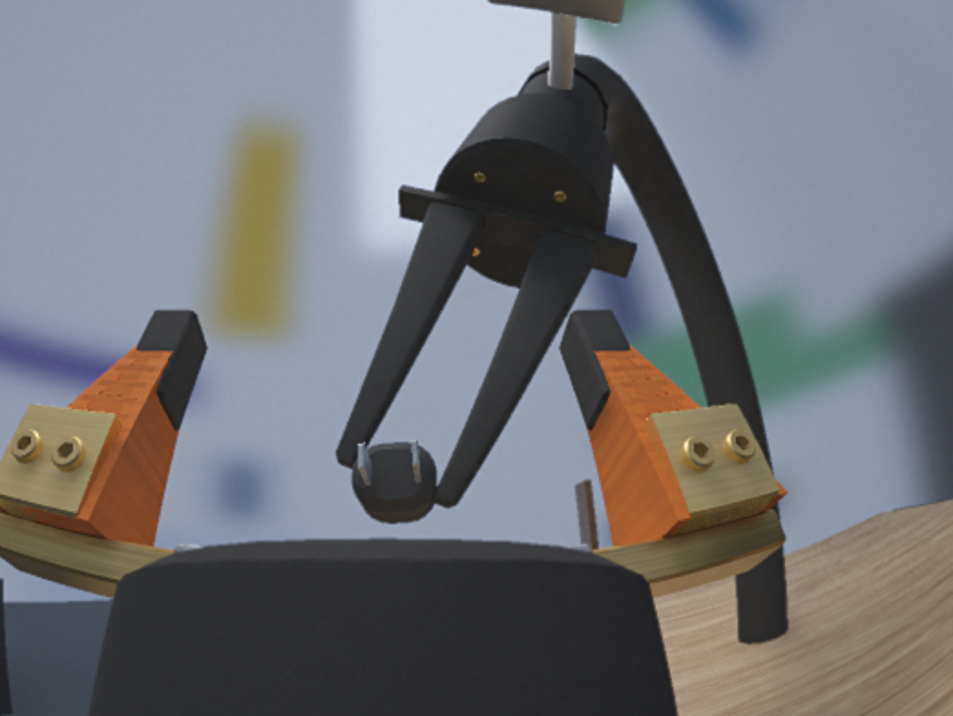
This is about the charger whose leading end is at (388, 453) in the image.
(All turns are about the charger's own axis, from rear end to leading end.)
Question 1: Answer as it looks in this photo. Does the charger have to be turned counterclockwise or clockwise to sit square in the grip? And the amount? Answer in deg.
Clockwise, 27°
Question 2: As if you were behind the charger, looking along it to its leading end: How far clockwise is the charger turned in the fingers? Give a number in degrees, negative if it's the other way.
27
